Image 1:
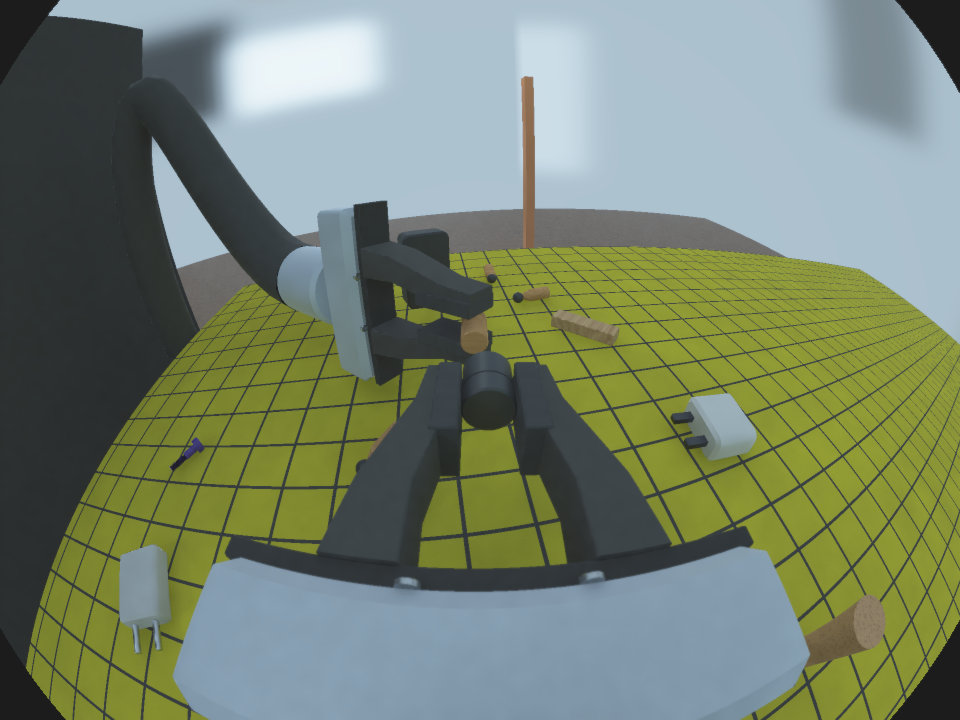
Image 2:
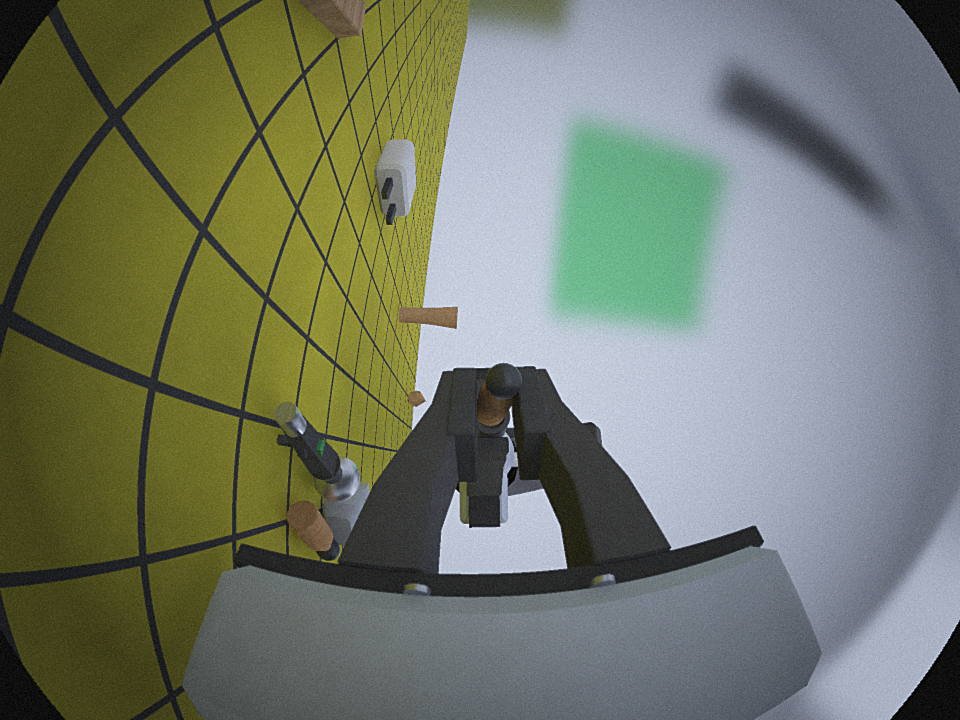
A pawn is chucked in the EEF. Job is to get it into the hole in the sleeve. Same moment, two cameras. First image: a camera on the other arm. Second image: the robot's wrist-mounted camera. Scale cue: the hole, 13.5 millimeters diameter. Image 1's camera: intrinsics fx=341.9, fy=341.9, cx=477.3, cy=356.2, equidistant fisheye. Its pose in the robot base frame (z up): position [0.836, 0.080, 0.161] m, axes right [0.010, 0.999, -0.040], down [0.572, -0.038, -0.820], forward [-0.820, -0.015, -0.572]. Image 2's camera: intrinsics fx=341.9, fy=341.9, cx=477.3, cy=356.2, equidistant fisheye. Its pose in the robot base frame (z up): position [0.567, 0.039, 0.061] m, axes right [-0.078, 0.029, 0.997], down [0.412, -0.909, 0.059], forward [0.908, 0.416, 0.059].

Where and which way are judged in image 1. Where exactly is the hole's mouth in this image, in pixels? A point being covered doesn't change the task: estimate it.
(487, 371)
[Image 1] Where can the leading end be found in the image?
(474, 342)
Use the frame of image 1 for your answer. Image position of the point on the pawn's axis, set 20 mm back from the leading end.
(474, 321)
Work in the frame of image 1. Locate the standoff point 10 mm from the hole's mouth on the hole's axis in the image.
(486, 358)
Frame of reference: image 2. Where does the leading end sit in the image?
(489, 410)
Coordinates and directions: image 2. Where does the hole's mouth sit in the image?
(491, 415)
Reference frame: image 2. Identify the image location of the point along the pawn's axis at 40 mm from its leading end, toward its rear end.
(505, 376)
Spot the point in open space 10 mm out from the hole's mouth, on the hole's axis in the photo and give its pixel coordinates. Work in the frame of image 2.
(492, 410)
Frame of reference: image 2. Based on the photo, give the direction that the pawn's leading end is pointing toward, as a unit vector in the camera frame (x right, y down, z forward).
[-0.09, 0.41, 0.91]
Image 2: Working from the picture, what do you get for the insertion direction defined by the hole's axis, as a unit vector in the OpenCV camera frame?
[-0.01, 0.42, 0.91]
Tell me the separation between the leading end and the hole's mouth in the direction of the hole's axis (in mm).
27 mm
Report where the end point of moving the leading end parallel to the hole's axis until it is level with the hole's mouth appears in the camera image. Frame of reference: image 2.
(487, 425)
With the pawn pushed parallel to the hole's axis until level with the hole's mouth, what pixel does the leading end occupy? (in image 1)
(474, 375)
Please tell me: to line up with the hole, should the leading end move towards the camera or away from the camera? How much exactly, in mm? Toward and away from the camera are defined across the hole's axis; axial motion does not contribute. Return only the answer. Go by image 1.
Towards, 2 mm
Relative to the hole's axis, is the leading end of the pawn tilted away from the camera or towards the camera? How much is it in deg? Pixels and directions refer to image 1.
Away, 4°
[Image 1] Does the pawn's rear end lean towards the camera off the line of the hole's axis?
Yes
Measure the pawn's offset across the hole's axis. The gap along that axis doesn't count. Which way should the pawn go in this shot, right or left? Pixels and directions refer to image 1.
It should go right.
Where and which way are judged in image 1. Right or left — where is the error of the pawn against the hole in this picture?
Left
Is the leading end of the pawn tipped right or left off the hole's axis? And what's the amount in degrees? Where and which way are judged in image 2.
Left, 4°
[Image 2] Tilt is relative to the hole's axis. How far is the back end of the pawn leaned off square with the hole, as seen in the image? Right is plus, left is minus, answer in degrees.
4°
